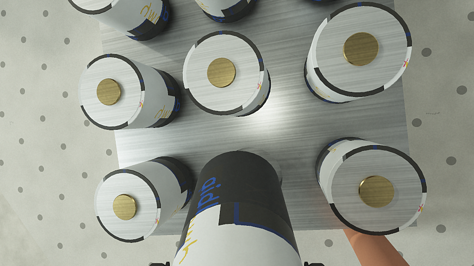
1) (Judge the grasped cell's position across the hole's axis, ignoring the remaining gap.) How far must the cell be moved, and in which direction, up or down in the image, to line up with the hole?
4.4 mm down
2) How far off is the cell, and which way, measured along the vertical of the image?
4.4 mm toward the top
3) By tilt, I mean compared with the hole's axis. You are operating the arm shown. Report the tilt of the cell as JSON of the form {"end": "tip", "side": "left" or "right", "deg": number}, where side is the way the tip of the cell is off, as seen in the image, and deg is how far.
{"end": "tip", "side": "left", "deg": 10.2}
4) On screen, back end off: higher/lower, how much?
Lower, 17.7°
